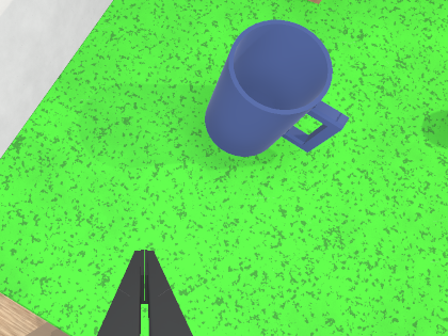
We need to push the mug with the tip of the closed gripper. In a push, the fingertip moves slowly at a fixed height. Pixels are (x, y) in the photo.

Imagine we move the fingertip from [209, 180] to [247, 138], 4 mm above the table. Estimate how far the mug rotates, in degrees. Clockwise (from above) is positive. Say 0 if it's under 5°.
-10
